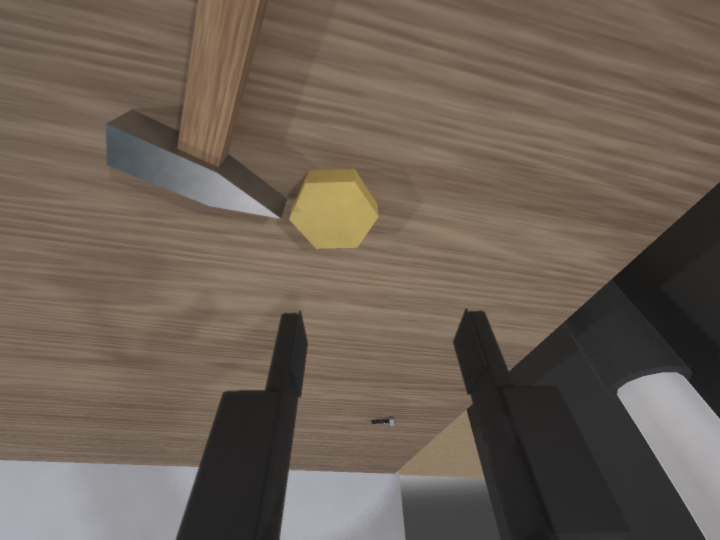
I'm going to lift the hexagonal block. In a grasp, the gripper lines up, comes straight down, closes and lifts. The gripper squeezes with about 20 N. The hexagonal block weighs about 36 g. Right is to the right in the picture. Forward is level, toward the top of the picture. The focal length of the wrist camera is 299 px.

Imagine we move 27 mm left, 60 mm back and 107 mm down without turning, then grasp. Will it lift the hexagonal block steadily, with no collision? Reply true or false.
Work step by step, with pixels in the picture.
Open fingertips: [296, 260] and [373, 259]
Their height above the table: 9 mm
Way in: clear.
Between the pads: nothing. They close 8 mm to the side of it.
Answer: false

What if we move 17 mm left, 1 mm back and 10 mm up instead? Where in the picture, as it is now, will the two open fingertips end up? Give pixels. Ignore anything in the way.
[256, 352] and [419, 350]
